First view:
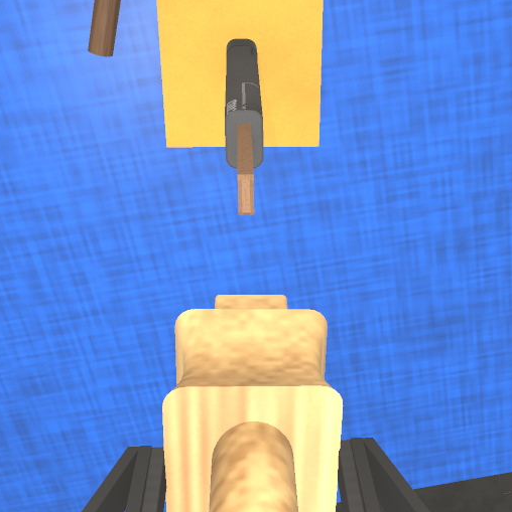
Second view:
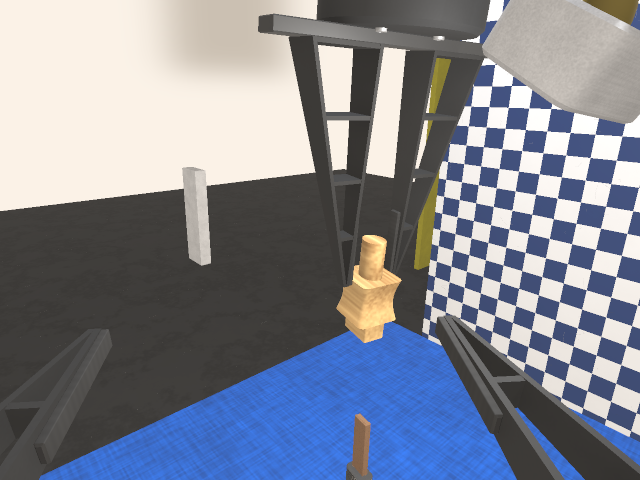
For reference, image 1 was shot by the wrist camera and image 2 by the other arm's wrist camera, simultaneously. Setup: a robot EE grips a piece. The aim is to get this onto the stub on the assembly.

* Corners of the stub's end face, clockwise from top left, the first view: (237, 176), (253, 176), (253, 215), (238, 215)
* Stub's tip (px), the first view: (246, 196)
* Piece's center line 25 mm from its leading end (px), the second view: (367, 293)
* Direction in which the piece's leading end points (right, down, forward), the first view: [-0.10, -0.42, 0.90]
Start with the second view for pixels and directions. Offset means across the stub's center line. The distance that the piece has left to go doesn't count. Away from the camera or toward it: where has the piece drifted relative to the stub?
Away from it
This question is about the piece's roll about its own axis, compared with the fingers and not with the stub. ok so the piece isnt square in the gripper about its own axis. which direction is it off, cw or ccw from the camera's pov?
cw
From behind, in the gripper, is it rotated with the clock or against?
with
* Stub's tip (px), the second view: (362, 418)
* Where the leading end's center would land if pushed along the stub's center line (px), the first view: (246, 212)
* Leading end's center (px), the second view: (363, 331)
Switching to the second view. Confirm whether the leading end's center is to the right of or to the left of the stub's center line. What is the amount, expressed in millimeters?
3 mm left
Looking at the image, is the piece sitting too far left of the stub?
Yes
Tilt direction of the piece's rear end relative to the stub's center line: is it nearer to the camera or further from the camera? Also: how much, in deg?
3° nearer
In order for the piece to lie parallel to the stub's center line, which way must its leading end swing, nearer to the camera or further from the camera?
Nearer
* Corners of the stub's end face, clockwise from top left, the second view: (355, 414), (360, 412), (370, 422), (365, 424)
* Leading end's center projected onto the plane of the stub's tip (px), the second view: (358, 414)
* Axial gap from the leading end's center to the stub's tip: 58 mm
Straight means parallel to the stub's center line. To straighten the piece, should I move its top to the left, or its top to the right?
Top to the left
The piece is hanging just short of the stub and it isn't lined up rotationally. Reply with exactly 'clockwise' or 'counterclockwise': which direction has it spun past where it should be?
clockwise
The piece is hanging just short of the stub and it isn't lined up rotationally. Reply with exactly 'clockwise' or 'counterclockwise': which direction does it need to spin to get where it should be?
counterclockwise
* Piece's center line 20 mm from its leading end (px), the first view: (251, 399)
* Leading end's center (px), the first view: (250, 341)
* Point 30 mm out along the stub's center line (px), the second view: (365, 376)
